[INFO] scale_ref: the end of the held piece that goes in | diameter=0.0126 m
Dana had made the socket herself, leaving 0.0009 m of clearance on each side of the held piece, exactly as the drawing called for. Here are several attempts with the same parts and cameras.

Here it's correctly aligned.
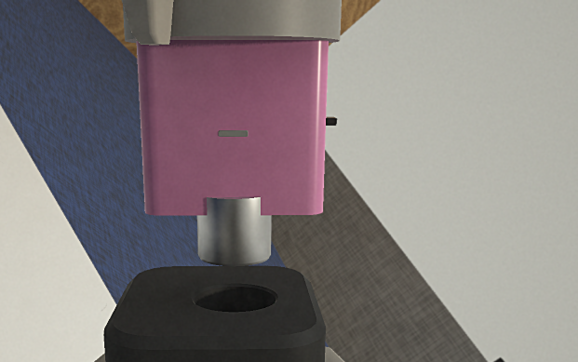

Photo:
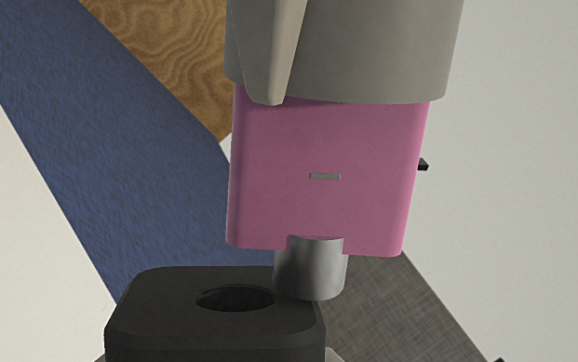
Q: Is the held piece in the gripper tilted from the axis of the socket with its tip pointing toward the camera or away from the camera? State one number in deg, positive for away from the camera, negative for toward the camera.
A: +9

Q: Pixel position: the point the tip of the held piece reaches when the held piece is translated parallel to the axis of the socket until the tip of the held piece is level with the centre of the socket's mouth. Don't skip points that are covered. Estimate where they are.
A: [307, 296]

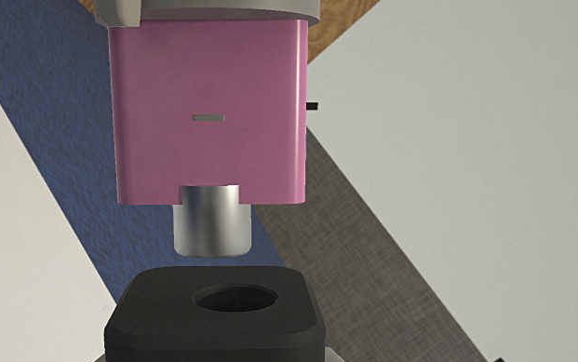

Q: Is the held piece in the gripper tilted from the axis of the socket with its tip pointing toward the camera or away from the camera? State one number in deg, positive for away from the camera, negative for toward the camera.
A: -2

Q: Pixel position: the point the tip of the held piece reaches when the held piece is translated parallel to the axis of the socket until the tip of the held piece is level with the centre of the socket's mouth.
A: [213, 306]

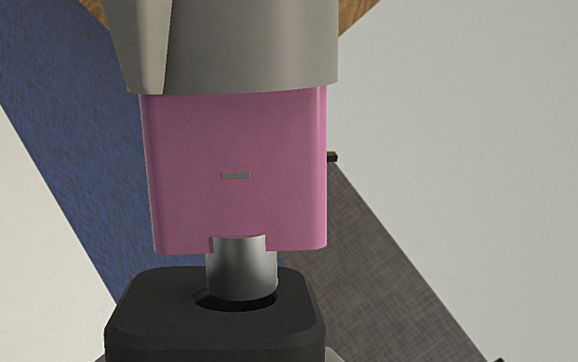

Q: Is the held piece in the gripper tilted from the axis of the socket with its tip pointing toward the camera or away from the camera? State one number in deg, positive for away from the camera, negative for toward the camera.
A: +3

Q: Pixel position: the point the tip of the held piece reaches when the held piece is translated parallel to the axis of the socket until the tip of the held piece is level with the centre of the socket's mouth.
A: [242, 293]

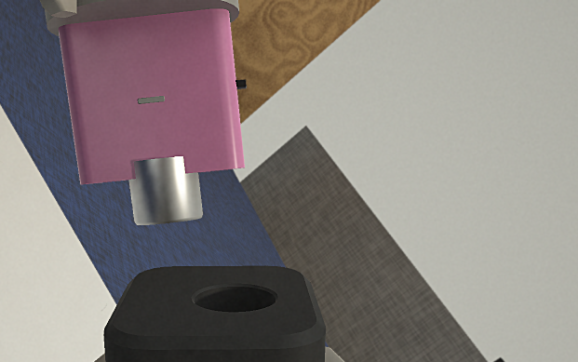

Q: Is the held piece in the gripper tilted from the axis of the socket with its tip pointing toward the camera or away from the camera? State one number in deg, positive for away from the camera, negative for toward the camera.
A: -9

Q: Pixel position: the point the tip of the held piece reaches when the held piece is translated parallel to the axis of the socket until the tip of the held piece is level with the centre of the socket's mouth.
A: [171, 281]

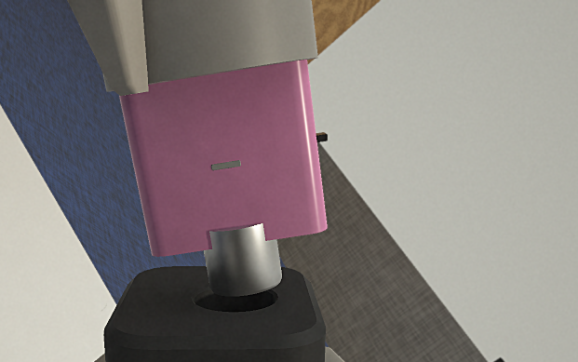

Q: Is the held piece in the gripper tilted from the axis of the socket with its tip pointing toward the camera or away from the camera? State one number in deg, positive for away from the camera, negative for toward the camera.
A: -1

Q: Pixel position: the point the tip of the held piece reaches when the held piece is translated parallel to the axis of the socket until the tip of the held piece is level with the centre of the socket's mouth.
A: [246, 299]

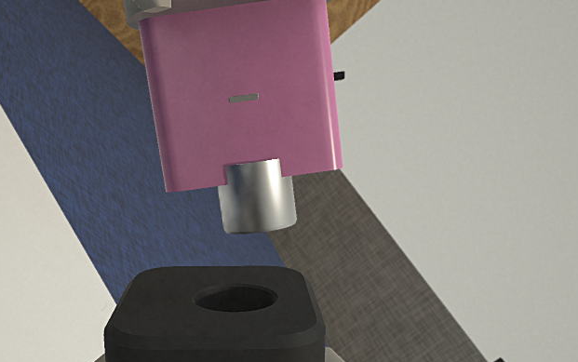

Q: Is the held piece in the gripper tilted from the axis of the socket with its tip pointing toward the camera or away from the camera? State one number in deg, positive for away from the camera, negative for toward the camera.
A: -5

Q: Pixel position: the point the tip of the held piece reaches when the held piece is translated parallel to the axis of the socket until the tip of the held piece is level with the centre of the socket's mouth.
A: [260, 296]

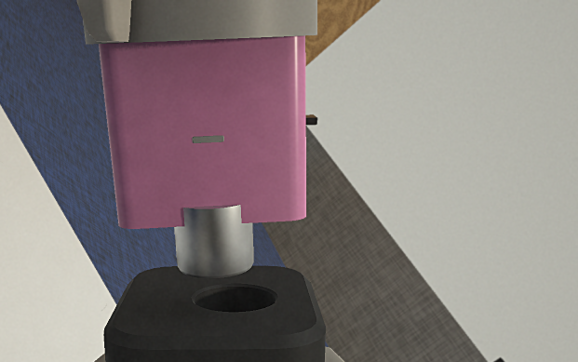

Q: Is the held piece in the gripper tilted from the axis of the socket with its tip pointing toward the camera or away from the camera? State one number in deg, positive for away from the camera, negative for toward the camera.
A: +3

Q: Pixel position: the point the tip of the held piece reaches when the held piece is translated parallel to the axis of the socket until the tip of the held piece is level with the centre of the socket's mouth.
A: [216, 307]
